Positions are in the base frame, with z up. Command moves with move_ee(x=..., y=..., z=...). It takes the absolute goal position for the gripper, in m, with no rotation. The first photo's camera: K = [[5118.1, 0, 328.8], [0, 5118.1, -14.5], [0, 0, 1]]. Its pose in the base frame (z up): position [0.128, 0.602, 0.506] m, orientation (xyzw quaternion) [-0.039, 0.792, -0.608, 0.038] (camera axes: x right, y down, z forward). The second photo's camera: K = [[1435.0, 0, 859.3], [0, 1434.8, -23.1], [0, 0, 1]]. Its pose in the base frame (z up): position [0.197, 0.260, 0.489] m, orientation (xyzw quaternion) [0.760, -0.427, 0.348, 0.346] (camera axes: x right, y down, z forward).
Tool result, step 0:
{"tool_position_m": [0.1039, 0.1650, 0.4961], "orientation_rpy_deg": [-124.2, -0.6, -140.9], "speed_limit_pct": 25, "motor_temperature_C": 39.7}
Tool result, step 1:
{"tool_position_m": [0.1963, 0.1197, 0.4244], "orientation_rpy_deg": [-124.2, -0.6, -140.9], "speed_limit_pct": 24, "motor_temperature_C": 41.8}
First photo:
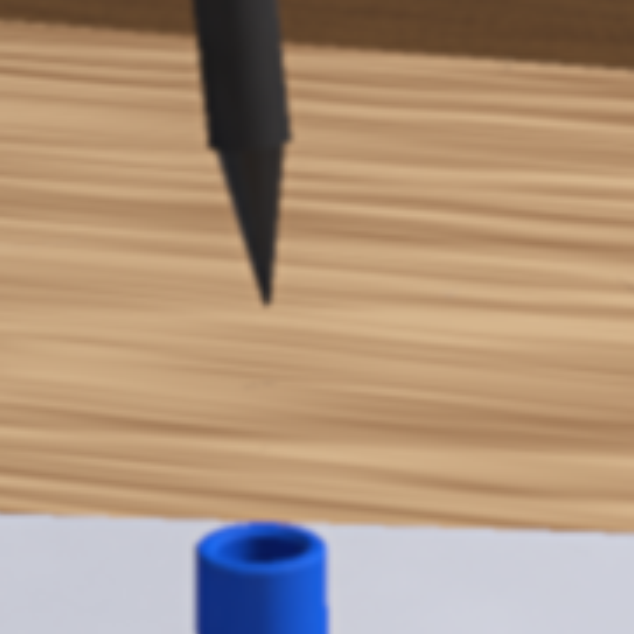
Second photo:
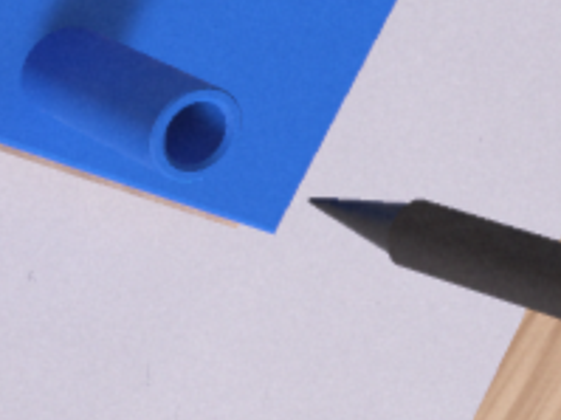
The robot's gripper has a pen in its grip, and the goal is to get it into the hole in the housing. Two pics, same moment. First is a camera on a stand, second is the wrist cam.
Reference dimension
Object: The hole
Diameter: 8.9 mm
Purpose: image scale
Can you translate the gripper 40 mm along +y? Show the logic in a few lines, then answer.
Now at [0.1963, 0.1197, 0.4244]
Move by [0.0000, 0.0400, 0.0000]
x: 0.1963 + 0.0000 = 0.1963
y: 0.1197 + 0.0400 = 0.1597
z: 0.4244 + 0.0000 = 0.4244
Answer: move_ee(x=0.1963, y=0.1597, z=0.4244)

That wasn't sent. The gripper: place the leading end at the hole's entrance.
move_ee(x=0.1974, y=0.1192, z=0.3992)

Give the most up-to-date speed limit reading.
24%
